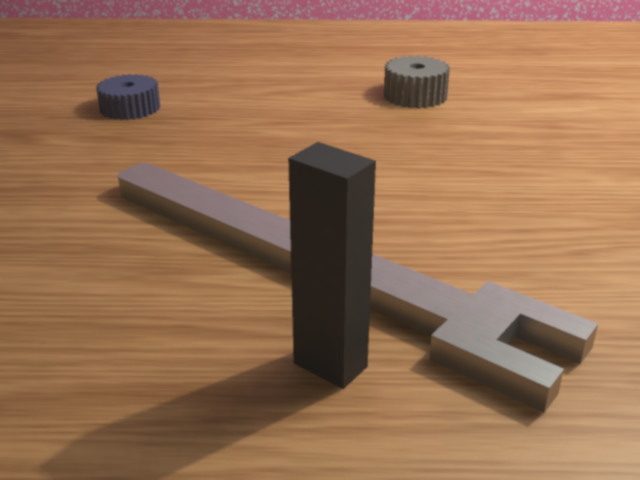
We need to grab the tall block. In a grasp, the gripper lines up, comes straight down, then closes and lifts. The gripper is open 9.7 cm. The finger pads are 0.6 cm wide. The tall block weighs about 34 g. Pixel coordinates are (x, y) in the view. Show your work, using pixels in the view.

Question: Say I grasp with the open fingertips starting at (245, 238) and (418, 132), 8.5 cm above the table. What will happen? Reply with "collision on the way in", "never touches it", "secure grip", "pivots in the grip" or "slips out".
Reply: Way in: clear.
The fingers overlap it by 0.7 cm from their tips.
Width at the pads: 1.6 cm
Once gripped, the pads press on it head-on.
Weight: about 34 g
Center of mass: (331, 270), 0.4 cm horizontally from the middle of where it's gripped
The pads can hold that.
Answer: secure grip
